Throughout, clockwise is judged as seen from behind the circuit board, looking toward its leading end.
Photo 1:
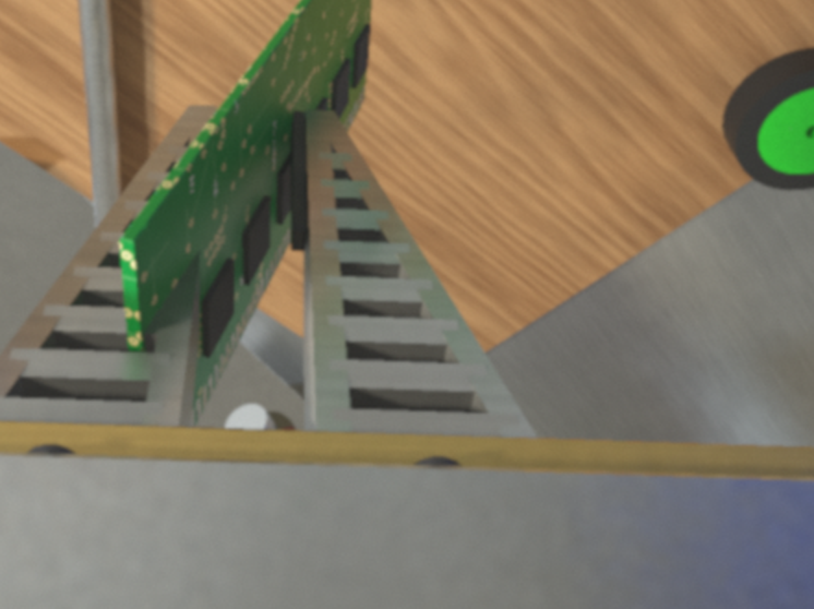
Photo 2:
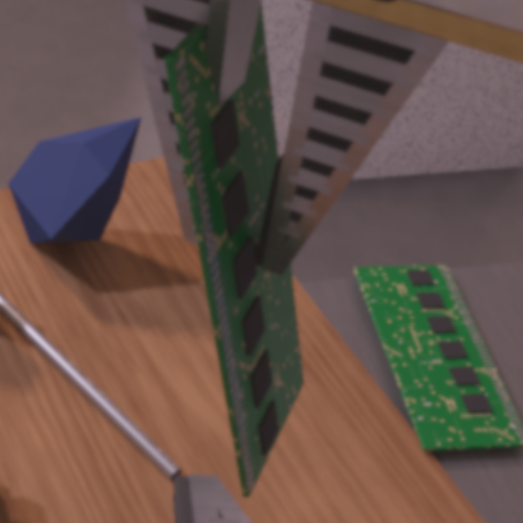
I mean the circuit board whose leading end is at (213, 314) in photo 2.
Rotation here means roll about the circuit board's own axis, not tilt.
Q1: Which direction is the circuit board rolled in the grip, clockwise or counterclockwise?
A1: Clockwise
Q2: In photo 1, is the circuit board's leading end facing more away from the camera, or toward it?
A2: Away
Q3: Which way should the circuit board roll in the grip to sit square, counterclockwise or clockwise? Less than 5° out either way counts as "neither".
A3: Counterclockwise
